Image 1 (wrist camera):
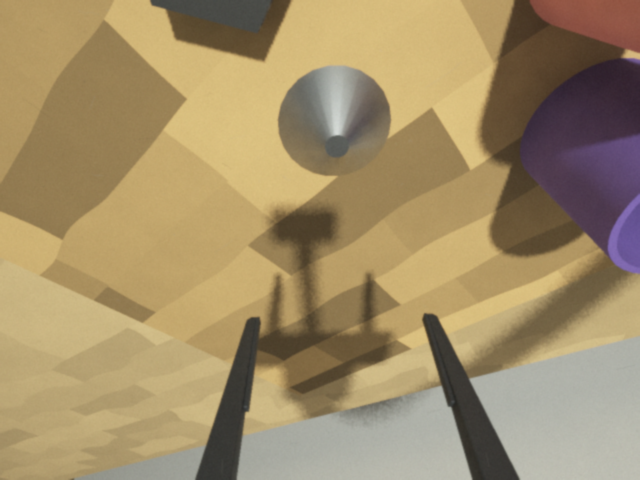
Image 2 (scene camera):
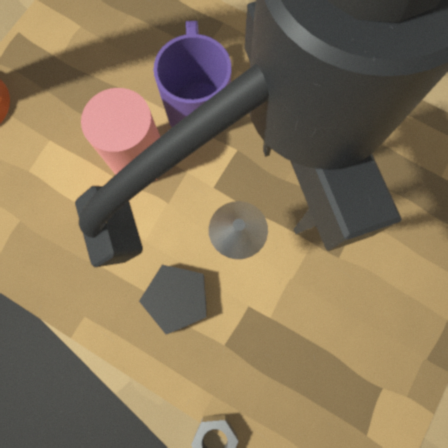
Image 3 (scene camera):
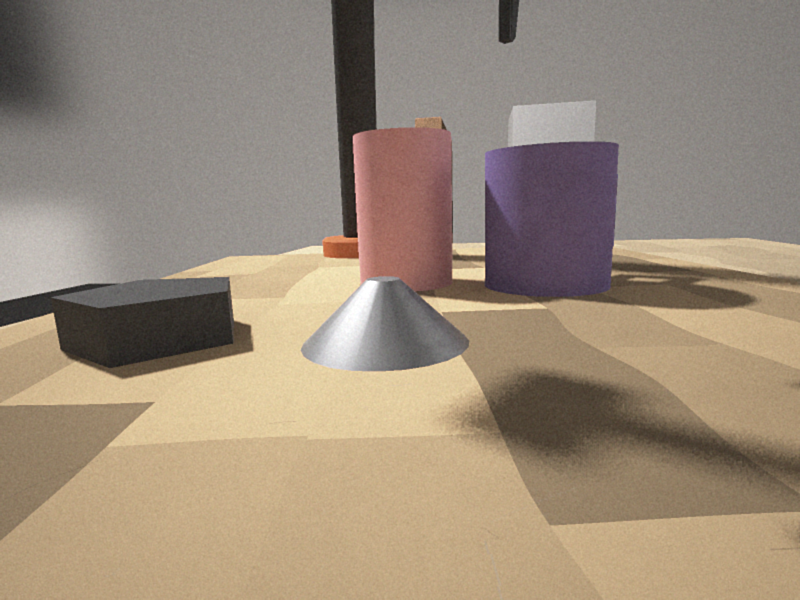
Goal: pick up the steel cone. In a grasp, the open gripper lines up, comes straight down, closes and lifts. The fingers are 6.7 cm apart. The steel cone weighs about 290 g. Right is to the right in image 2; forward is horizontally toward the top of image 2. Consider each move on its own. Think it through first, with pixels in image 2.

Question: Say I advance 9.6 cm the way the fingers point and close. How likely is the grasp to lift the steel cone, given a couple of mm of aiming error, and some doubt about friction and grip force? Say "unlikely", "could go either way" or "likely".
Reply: Open fingertips: (258, 190) and (280, 247)
Their height above the table: 1.4 cm
Way in: clear.
Between the pads: nothing. They close 1.3 cm short of it.
Answer: unlikely

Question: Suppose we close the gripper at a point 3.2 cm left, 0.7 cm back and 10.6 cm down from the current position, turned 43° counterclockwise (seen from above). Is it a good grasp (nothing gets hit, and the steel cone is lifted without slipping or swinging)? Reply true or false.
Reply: Open fingertips: (213, 213) and (266, 241)
Their height above the table: 0.5 cm
Way in: clear.
The fingers overlap it by 2.1 cm from their tips.
They meet a corner or a slope.
That's too steep for friction to hold.
Answer: false
